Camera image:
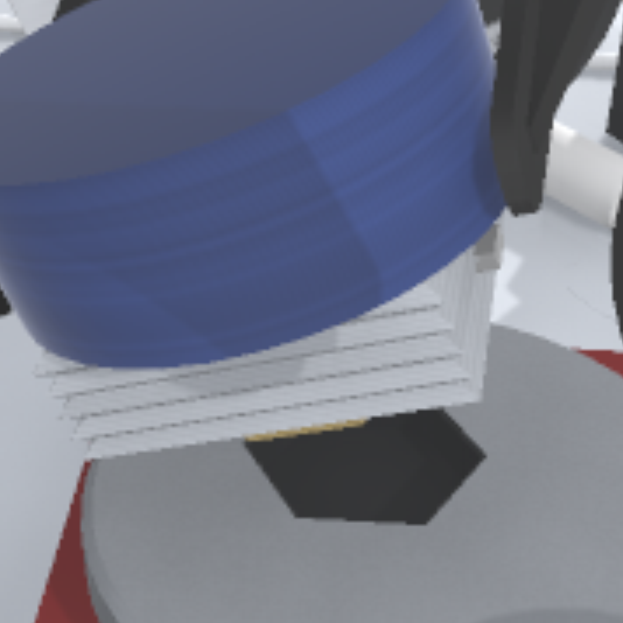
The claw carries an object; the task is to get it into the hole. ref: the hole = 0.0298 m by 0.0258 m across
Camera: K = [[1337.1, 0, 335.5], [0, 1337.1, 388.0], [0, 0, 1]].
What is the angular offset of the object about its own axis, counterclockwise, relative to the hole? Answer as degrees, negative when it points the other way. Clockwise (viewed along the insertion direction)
-7
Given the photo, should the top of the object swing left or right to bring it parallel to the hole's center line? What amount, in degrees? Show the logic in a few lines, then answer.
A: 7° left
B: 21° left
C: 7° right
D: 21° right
Lower end at [322, 367]
30 mm back along its center line: [228, 149]
If it were straight, that would be at [330, 134]
The difference has a component of 101.9 px left
At about 9.61 px/mm, that's 101.9 / 9.61 = 10.6 mm
Its top leans asin(10.6 / 30) = 21° that way, so its lower end points right
Final answer: D
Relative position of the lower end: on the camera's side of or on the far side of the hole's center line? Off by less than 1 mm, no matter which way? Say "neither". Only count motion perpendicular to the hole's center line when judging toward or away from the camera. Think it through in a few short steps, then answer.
Lower end at [322, 367], hole at [364, 449]
Gap along the axis ≈ 15.5 mm
Pushed straight in, it lands at [319, 468]
Its miss has a component of 21.1 px towards the camera
Scale that way ≈ 5.12 px/mm
Offset = 21.1 / 5.12 = 4.1 mm
Final answer: Camera's side
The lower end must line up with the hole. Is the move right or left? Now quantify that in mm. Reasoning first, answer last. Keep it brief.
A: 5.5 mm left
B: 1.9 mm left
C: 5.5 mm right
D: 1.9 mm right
Lower end at [322, 367], hole at [364, 449]
Gap along the axis ≈ 15.5 mm
Pushed straight in, it lands at [319, 468]
Its miss has a component of 43.8 px left
Scale that way ≈ 7.98 px/mm
Offset = 43.8 / 7.98 = 5.5 mm
Final answer: C
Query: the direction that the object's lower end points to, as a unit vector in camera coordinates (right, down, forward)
[0.32, 0.75, 0.58]
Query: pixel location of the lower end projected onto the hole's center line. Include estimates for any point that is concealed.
[370, 349]
